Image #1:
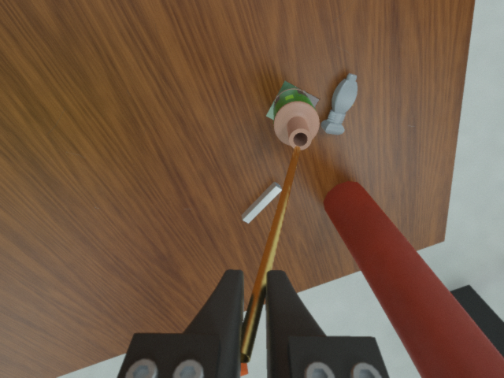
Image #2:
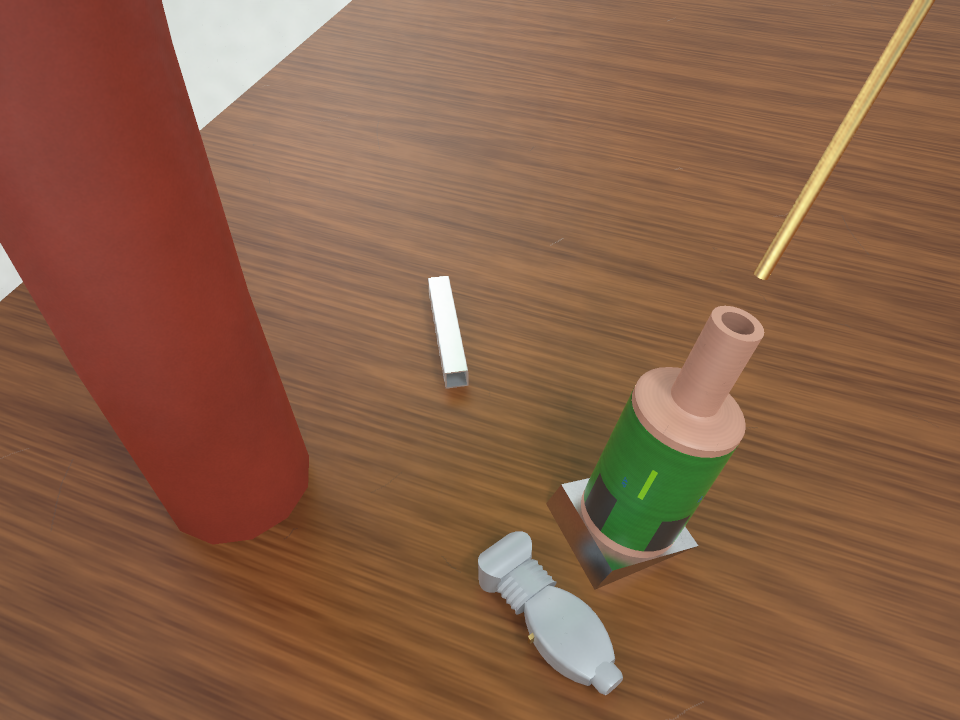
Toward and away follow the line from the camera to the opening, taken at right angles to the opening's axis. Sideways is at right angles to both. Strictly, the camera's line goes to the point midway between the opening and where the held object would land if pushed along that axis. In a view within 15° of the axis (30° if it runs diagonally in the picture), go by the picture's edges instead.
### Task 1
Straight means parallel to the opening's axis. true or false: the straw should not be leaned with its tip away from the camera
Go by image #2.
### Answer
false

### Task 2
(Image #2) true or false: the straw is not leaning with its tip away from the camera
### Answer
true

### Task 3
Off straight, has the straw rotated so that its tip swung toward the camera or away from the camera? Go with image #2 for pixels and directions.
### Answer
Toward the camera

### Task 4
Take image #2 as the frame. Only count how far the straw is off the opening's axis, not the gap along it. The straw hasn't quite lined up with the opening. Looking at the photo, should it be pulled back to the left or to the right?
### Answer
It should be pulled back to the right.

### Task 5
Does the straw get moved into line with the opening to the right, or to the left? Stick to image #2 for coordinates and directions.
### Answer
right

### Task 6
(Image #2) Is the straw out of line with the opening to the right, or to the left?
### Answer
left

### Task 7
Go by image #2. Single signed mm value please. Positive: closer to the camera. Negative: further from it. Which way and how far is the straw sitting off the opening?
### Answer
-3

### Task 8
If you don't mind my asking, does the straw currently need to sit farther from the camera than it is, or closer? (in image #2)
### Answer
closer
